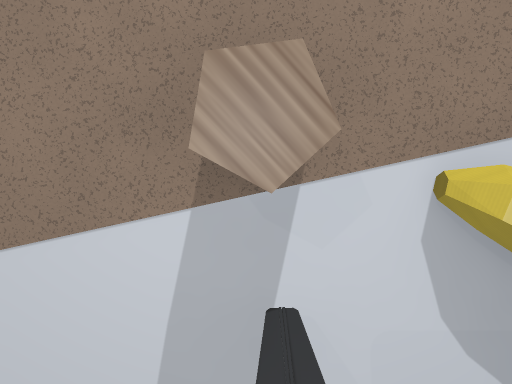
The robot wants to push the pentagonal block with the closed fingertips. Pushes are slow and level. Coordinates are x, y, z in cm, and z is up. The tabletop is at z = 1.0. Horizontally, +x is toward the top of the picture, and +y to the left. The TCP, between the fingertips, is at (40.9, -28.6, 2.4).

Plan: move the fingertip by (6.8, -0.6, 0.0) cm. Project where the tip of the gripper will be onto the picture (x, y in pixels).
(303, 91)

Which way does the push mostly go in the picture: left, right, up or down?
up

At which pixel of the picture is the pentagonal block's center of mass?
(259, 116)

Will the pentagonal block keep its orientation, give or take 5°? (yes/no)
no
